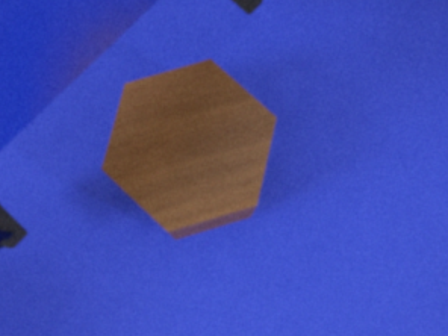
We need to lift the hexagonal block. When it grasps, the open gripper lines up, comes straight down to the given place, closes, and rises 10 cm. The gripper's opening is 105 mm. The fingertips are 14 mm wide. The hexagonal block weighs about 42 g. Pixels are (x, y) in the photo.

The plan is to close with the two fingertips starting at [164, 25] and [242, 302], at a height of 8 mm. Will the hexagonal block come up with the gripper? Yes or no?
Yes
